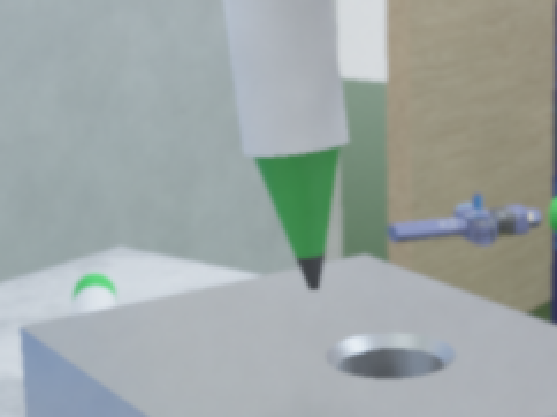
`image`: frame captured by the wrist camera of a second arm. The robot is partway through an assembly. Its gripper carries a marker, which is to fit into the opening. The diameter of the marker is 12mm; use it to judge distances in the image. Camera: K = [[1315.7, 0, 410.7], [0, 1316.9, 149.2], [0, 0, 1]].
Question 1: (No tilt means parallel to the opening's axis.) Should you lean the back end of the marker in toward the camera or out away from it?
toward
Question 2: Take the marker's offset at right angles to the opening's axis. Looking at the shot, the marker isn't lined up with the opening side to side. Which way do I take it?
Right
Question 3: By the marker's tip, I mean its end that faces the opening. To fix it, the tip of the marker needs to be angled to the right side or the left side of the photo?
It needs to be angled to the left side.
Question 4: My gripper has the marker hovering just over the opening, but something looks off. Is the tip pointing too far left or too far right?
Too far right.
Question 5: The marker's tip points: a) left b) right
b
